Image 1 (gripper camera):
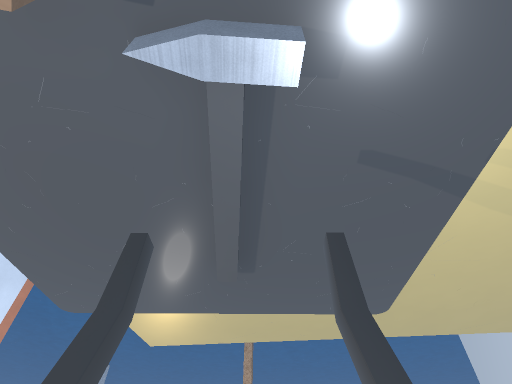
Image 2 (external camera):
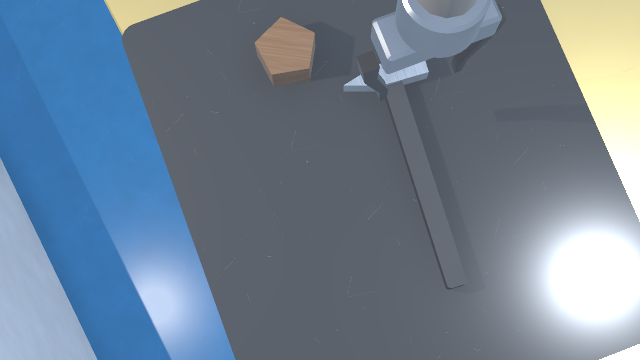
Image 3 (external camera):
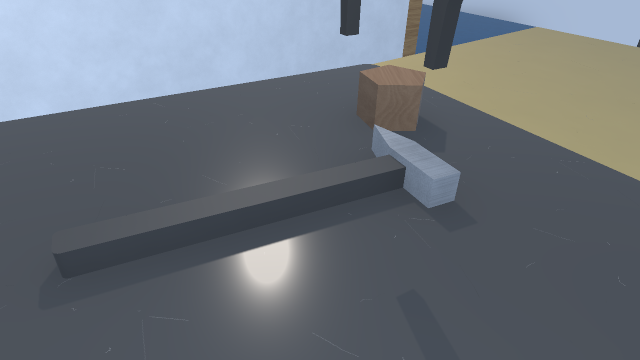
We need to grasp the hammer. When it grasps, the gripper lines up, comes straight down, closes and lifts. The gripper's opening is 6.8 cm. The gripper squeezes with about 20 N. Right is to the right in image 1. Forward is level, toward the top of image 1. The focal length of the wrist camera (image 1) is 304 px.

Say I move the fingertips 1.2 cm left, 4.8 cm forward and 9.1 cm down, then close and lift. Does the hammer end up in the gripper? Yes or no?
No

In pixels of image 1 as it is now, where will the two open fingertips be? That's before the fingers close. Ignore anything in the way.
(150, 31) and (288, 29)

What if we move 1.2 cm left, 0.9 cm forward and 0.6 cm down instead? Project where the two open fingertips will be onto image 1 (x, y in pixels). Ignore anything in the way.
(119, 213) and (294, 213)

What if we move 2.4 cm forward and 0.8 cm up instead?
(126, 216) and (340, 215)

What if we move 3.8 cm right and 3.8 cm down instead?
(250, 176) and (393, 175)
